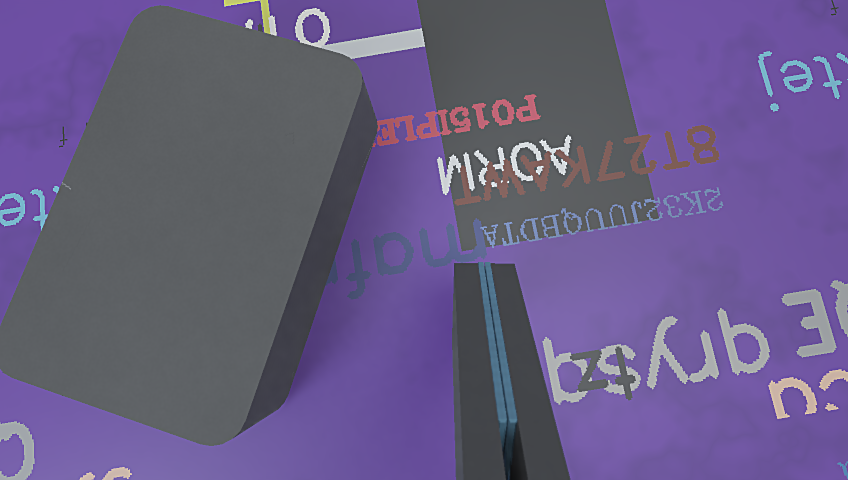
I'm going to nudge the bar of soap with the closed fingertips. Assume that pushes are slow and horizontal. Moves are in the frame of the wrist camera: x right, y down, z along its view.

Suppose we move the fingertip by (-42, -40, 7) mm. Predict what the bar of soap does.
It slides, and turns counterclockwise by about 20° (seen from above).

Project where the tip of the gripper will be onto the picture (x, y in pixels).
(312, 140)

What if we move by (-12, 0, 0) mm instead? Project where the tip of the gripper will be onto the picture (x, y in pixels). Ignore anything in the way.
(432, 301)
